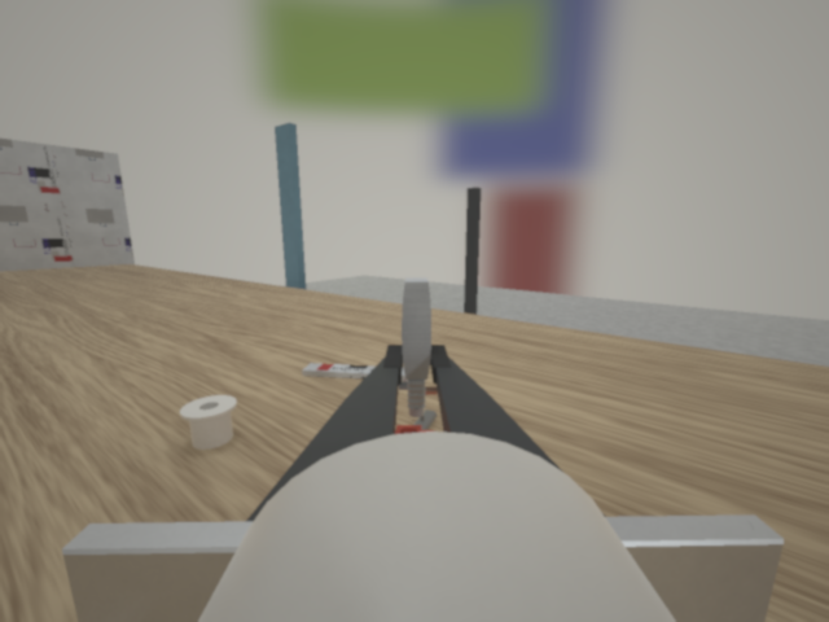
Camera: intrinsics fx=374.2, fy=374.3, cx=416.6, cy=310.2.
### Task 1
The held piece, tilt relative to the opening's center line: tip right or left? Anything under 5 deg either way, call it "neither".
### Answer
neither

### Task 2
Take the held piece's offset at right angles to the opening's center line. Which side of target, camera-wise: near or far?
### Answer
Far.

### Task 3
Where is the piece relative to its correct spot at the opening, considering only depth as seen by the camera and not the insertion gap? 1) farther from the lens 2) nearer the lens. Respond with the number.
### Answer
1
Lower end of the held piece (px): (416, 412)
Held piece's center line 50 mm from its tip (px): (416, 310)
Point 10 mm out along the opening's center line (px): (408, 412)
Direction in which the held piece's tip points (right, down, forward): [0.00, 0.98, 0.21]
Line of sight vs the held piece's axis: 63 deg
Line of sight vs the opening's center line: 60 deg
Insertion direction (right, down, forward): [0.00, 0.98, 0.21]
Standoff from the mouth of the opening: 7 mm
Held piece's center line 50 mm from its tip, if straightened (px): (416, 310)
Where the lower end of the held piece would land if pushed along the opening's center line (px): (416, 425)
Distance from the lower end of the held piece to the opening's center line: 7 mm
